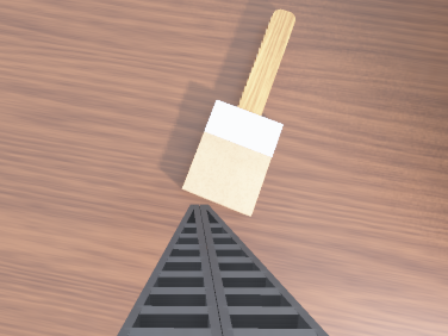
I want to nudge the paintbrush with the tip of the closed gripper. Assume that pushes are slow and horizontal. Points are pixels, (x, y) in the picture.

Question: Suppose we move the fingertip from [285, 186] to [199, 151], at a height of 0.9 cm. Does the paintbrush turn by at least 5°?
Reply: Yes.
